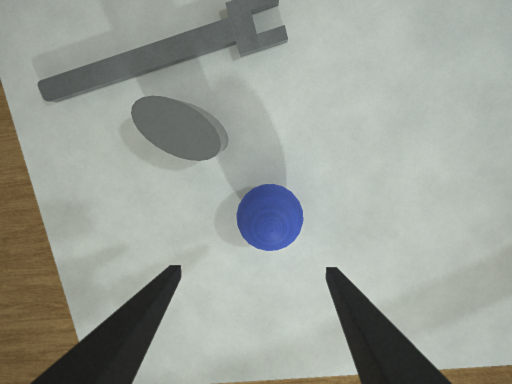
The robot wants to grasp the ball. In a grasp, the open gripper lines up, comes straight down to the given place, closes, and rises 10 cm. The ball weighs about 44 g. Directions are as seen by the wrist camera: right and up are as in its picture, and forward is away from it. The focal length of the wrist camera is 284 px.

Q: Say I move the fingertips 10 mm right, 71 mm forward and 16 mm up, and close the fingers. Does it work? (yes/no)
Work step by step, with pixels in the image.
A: Open fingertips: [221, 220] and [314, 221]
Their height above the table: 47 mm
Way in: clear.
The fingers overlap it by 5 mm from their tips.
They meet a corner or a slope.
That's too steep for friction to hold.
Answer: no
